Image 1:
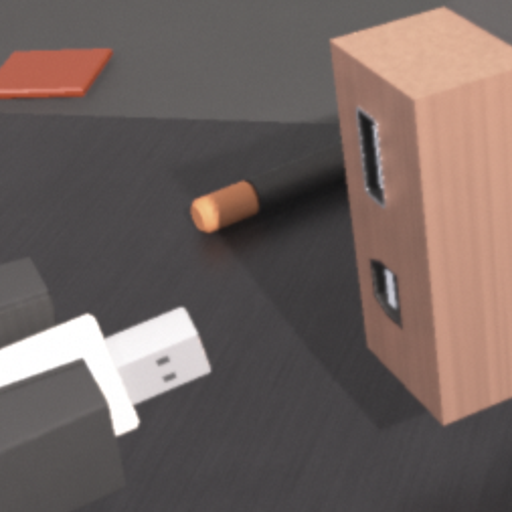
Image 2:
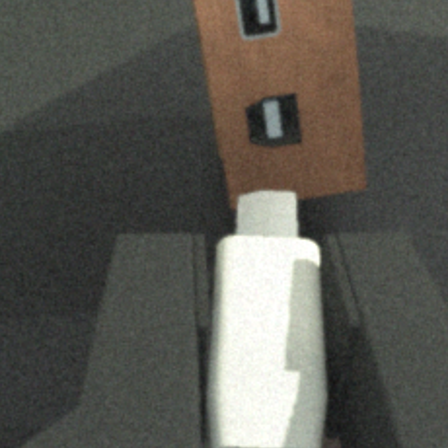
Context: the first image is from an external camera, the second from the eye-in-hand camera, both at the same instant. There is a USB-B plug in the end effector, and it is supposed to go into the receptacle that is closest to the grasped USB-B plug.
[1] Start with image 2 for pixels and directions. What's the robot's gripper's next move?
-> Swing the USB-B plug's tail end 7 deg right and 8 deg towards the camera, pivoting on its tip. Roll it 10 deg counterclockwise, as seen from its tail end. Shift the USB-B plug 4 mm right and 1 mm away from the camera. Then push it straight in.
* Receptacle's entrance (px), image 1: [385, 290]
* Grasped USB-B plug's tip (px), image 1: [196, 336]
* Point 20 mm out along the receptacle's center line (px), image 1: [261, 336]
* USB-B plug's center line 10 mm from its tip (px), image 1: [129, 364]
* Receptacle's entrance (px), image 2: [273, 122]
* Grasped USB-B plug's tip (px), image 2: [265, 212]
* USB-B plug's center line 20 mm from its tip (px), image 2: [264, 329]
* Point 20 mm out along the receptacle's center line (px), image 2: [288, 183]
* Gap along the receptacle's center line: 28 mm
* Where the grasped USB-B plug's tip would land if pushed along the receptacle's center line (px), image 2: [247, 120]
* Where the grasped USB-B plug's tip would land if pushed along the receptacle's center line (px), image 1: [372, 272]
